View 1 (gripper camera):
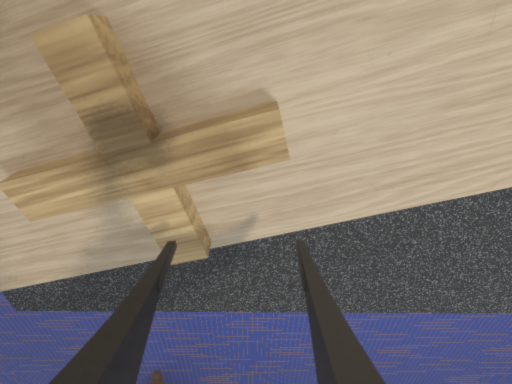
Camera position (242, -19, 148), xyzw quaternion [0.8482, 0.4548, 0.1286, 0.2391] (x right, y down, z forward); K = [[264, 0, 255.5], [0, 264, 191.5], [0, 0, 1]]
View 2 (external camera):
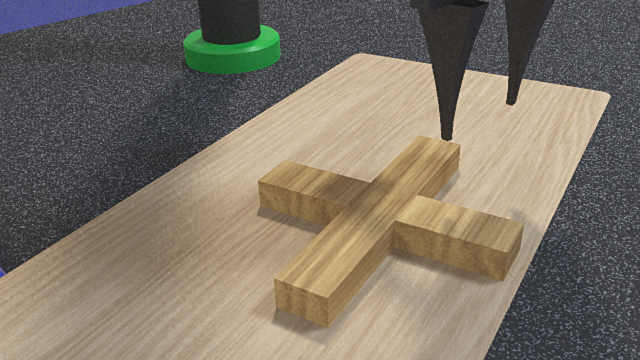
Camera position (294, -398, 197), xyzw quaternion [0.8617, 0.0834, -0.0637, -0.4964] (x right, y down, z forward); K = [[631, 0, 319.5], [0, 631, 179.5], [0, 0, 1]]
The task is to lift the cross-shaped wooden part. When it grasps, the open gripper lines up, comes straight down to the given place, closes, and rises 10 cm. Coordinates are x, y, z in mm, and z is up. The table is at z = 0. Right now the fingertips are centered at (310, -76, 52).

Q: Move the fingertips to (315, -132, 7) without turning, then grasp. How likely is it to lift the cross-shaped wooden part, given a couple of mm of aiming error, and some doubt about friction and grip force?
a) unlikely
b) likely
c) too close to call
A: b

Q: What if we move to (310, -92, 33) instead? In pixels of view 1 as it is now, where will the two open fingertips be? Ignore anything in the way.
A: (163, 232) and (265, 232)

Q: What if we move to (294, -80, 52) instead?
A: (146, 225) and (270, 224)

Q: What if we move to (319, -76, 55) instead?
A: (187, 259) and (305, 259)

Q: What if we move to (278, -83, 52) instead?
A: (114, 205) and (245, 205)

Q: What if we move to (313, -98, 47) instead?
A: (151, 258) and (260, 258)

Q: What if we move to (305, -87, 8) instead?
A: (176, 198) and (268, 197)
